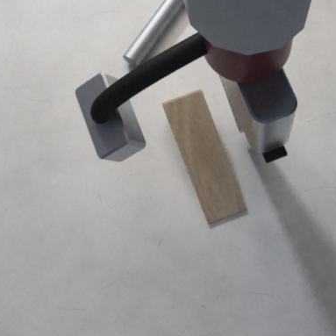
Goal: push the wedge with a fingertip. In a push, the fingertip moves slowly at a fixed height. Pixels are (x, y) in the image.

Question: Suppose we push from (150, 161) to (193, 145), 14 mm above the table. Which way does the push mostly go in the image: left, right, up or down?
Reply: right

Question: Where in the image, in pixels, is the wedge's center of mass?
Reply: (199, 143)

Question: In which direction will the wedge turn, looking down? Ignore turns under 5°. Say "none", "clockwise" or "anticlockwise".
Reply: none
